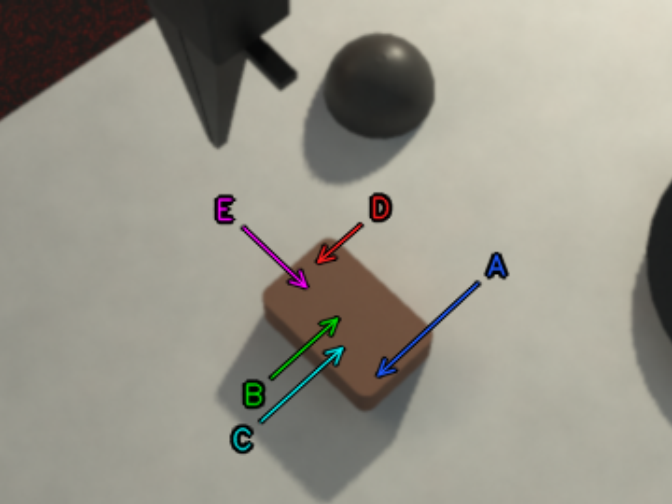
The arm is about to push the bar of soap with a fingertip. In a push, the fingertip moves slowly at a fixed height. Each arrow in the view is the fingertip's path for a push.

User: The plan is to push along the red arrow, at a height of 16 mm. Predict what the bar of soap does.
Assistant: It slides, and turns counterclockwise by about 15° (seen from above).
